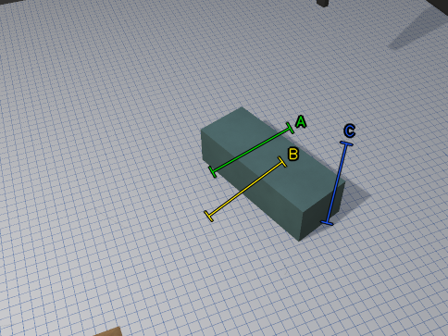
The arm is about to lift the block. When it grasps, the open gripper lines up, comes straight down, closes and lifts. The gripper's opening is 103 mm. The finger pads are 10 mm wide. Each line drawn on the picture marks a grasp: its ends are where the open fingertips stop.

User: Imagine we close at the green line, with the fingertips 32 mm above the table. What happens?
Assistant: It's held firmly, and lifts cleanly.
